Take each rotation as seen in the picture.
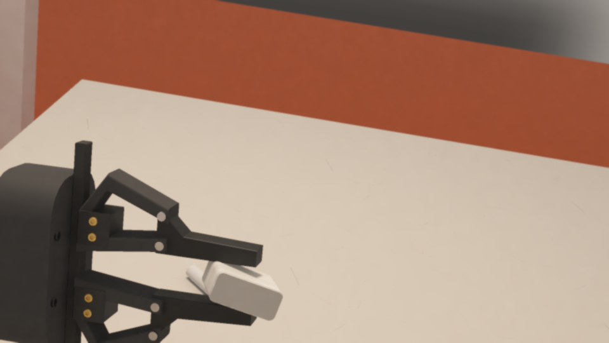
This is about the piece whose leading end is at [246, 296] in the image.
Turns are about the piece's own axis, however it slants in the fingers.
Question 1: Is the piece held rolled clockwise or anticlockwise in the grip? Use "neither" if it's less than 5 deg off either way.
clockwise
